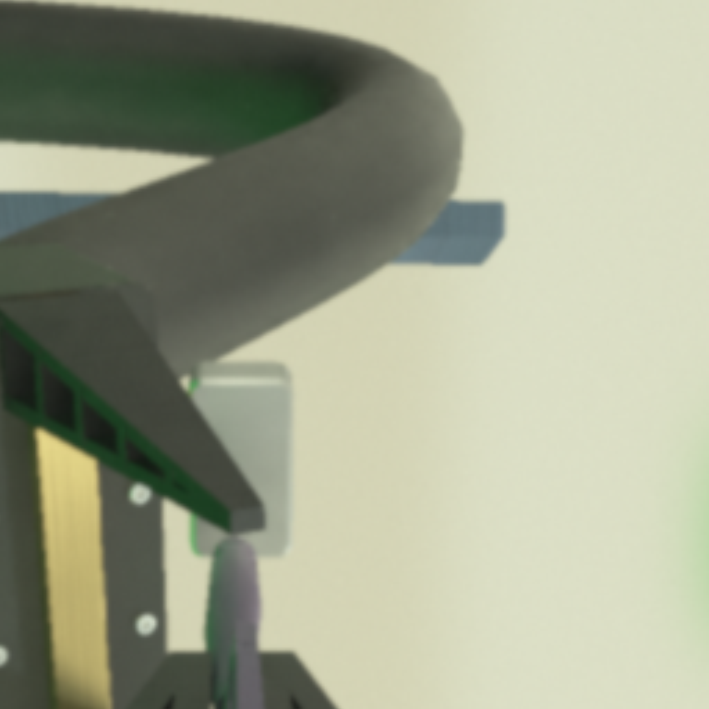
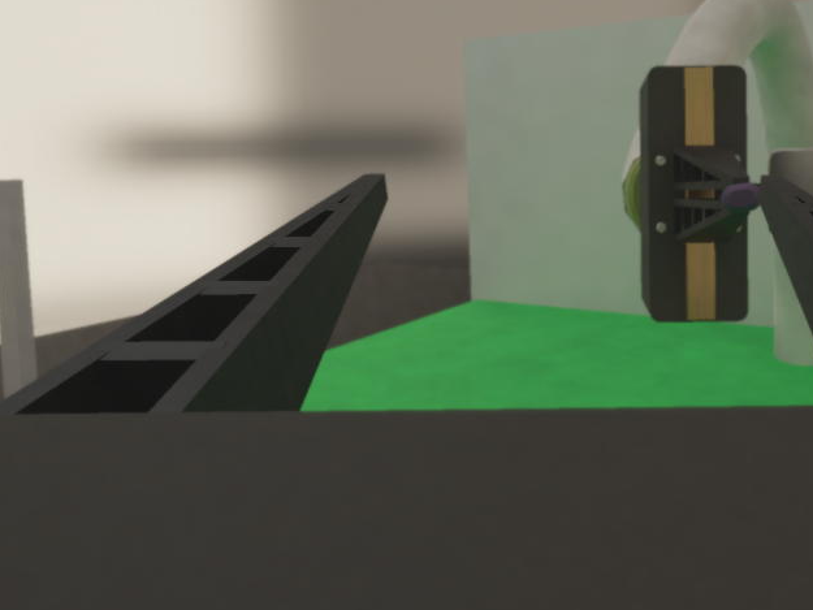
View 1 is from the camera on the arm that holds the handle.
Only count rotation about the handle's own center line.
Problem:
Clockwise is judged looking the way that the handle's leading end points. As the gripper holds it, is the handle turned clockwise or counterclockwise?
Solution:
clockwise
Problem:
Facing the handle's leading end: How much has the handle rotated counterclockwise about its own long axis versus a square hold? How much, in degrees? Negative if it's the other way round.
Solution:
8
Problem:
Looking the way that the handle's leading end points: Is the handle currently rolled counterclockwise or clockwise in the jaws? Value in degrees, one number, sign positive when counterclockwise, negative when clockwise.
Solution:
-8
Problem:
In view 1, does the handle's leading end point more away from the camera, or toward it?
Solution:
away
